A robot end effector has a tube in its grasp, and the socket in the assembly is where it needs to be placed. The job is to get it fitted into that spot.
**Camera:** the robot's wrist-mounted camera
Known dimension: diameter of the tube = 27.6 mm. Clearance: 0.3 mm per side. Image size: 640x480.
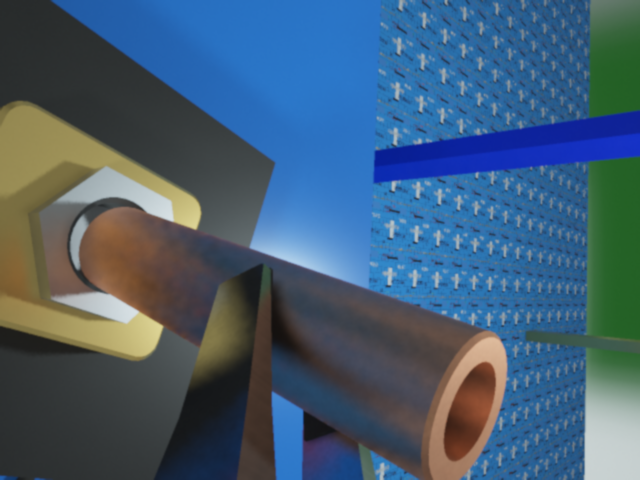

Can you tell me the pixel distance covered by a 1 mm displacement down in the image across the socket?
3.1
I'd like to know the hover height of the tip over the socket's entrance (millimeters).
4 mm
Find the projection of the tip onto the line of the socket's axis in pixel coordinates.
(122, 245)
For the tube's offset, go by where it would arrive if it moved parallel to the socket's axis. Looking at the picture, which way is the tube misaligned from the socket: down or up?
Down
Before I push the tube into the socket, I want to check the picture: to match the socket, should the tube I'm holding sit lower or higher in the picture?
higher
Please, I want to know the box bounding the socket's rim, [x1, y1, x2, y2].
[73, 202, 155, 289]
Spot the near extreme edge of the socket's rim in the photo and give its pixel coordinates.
(73, 246)
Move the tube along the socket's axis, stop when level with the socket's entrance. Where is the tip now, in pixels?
(115, 249)
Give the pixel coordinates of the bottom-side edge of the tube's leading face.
(117, 290)
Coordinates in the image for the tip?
(122, 249)
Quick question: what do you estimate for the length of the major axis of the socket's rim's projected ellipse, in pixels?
86 px
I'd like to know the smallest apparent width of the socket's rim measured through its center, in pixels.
82 px
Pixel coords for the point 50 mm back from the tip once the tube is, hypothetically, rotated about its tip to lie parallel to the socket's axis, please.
(219, 249)
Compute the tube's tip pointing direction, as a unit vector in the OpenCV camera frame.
[-0.72, -0.21, 0.66]
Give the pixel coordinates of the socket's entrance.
(116, 245)
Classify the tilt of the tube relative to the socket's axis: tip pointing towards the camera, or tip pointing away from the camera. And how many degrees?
away, 1°
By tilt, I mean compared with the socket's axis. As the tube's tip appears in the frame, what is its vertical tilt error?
Tip tilted up
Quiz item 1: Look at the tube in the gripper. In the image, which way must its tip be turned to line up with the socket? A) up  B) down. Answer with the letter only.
B
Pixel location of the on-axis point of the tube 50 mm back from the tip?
(214, 292)
